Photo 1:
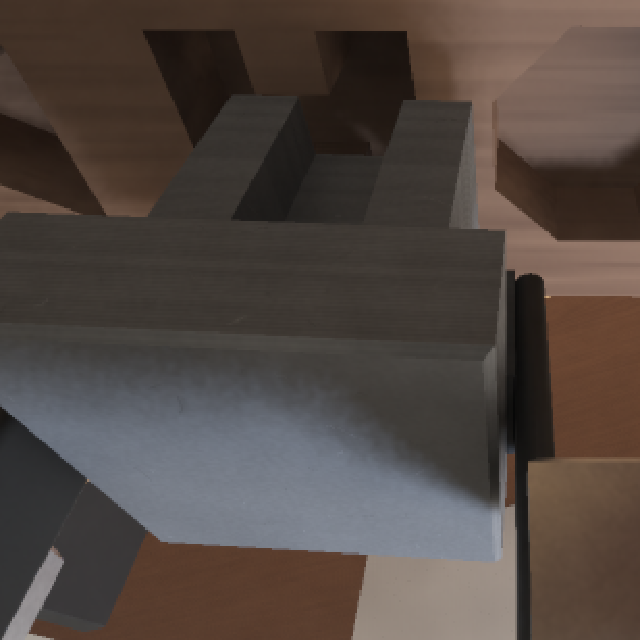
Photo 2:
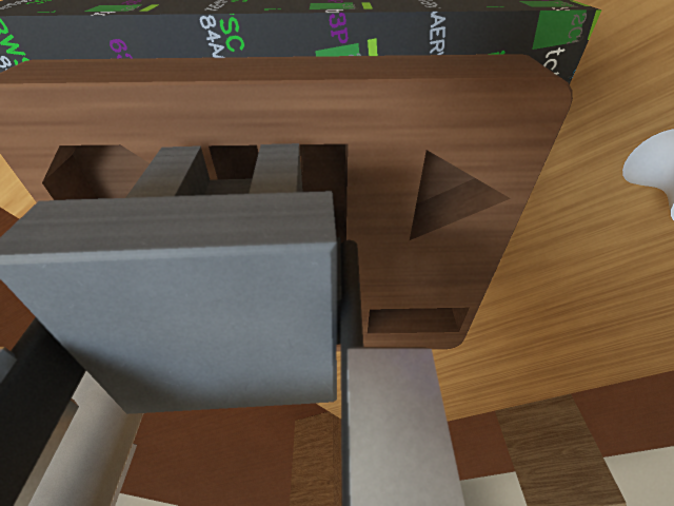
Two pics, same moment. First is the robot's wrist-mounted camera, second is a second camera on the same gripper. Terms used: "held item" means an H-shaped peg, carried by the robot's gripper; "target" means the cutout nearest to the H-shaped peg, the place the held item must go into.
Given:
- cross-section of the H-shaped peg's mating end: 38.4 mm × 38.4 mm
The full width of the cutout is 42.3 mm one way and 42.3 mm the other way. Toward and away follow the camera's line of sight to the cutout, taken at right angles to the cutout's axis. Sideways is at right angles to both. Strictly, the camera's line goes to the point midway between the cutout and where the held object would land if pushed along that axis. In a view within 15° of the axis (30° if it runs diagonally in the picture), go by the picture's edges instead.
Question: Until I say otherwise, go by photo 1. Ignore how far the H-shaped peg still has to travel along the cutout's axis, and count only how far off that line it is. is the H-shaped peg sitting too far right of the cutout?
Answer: yes
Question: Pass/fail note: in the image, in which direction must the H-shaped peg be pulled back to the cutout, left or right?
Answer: Left
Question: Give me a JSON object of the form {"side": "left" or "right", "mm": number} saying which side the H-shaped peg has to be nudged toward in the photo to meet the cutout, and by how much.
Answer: {"side": "left", "mm": 13.4}
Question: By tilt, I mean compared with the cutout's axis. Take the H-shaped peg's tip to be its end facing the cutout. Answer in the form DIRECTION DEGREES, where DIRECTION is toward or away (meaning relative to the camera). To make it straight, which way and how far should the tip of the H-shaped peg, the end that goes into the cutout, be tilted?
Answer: away 3
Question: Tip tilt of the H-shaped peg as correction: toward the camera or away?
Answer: As correction, the tip should be tilted 3° away from the camera.
